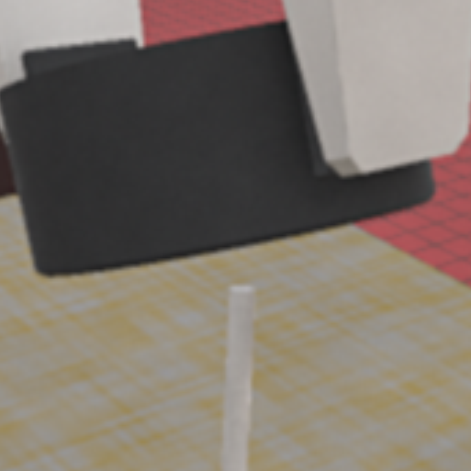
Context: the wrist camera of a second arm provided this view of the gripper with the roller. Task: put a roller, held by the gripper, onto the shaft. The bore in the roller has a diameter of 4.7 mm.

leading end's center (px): (235, 236)
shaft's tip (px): (242, 288)
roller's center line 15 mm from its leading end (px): (212, 113)
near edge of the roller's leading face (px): (229, 250)
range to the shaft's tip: 16.6 cm
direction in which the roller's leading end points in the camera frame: [0.19, 0.97, 0.15]
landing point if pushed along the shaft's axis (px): (233, 290)

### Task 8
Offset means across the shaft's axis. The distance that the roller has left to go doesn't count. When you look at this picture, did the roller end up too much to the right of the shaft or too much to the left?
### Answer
left

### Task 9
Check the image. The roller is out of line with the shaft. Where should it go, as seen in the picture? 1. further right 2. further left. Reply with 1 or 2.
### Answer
1

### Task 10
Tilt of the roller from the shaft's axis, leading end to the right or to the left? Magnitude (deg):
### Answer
13.7° right

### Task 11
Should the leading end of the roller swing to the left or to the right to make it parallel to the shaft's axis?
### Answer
left

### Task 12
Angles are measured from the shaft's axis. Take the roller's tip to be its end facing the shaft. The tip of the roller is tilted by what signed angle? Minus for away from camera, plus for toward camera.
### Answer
+5.3°

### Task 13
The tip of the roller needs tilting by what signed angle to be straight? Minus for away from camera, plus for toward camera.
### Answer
-5.3°
